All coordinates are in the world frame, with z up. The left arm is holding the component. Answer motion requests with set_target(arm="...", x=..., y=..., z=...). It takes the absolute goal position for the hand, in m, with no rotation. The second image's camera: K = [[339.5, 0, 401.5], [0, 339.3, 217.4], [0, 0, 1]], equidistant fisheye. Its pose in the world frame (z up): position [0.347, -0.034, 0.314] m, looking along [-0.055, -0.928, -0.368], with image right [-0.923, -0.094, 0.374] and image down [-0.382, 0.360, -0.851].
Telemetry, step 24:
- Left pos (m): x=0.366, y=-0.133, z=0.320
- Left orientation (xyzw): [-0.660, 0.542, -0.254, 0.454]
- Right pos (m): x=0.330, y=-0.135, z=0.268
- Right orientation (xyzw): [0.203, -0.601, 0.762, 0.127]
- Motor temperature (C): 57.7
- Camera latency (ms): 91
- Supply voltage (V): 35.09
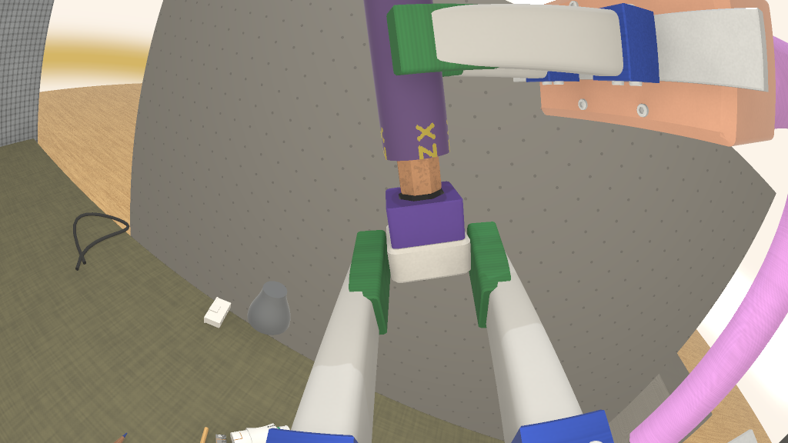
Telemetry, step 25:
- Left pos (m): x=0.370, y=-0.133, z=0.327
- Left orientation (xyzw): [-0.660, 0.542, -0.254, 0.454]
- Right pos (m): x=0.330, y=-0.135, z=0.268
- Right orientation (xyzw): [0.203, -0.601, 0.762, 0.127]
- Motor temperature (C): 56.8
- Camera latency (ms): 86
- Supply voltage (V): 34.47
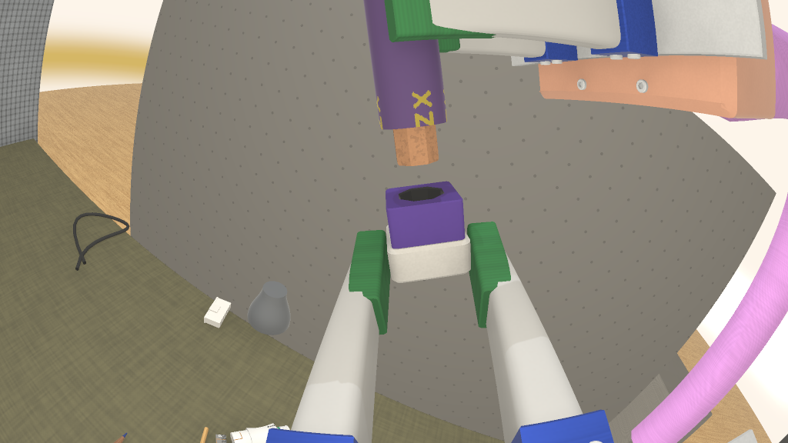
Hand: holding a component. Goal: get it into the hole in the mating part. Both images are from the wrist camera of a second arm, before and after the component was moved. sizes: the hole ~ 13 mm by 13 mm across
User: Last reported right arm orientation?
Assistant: [0.203, -0.601, 0.762, 0.127]

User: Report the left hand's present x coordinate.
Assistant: 0.370

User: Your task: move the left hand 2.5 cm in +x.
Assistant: set_target(arm="left", x=0.395, y=-0.133, z=0.327)
